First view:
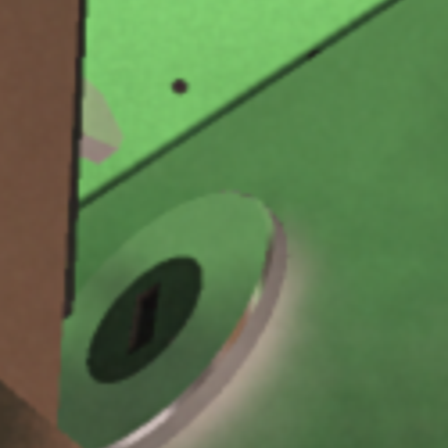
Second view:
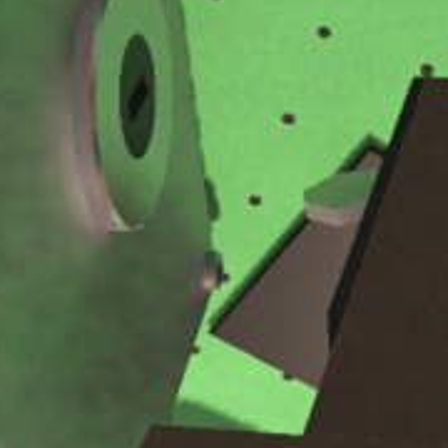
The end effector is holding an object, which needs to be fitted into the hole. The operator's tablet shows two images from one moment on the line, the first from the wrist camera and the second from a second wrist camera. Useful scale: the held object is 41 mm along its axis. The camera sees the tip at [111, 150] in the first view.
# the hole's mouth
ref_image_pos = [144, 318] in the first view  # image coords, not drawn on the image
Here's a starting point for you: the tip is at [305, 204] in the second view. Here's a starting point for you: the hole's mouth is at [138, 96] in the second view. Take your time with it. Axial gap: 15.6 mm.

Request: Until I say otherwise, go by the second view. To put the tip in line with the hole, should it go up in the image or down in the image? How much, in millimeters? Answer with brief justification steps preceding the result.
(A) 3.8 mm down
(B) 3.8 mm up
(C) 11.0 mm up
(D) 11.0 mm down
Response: Tip at [305, 204], hole at [138, 96]
Gap along the axis ≈ 15.6 mm
Pushed straight in, it lands at [145, 207]
Its miss has a component of 110.7 px down in the image
Scale that way ≈ 10.07 px/mm
Offset = 110.7 / 10.07 = 11.0 mm
Answer: C
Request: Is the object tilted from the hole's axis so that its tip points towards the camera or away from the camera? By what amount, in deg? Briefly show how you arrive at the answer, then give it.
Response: If it were straight, the object would be seen about 81° from end-on
It's seen about 86° from end-on
Its tail end leans 86 - 81 = 5° away from the camera, so its tip points towards the camera
Answer: towards, 5 degrees
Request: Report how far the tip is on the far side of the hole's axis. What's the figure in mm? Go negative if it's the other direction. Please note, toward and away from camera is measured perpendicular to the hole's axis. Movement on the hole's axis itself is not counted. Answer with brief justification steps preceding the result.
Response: The second view: tip at [305, 204], hole at [138, 96]
The first view: tip at [111, 150], hole at [144, 318]
Let g be the gap along the axis, d the offset away from the second view's camera, and s the offset downward in the second view
s ≈ 11.0 mm
In the second view it looks 15.7 mm out along the axis: 0.96 g + 0.27 d - 0.01 s = 15.7
In the first view it looks -7.3 mm across the axis (down is positive): -0.91 d - 0.42 s = -7.3
Solving: g = 15.6 mm, d = 2.9 mm
Answer: 2.9
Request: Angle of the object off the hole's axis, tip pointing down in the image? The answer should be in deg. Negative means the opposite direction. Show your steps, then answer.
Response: Tip at [305, 204]
10 mm back along its center line: [405, 191]
If it were straight, that would be at [405, 202]
The difference has a component of 11.2 px up in the image
At about 9.72 px/mm, that's 11.2 / 9.72 = 1.2 mm
Its tail end leans asin(1.2 / 10) = 7° that way, so its tip points down in the image
Answer: 7
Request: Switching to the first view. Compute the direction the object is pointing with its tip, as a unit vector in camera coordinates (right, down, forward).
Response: [0.68, 0.73, 0.13]
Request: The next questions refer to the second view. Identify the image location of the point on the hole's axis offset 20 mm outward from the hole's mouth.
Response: [345, 95]
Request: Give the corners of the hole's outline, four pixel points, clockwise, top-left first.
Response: [145, 67], [148, 91], [130, 126], [126, 101]
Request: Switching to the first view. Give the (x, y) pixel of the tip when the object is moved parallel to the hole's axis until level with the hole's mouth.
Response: [246, 282]
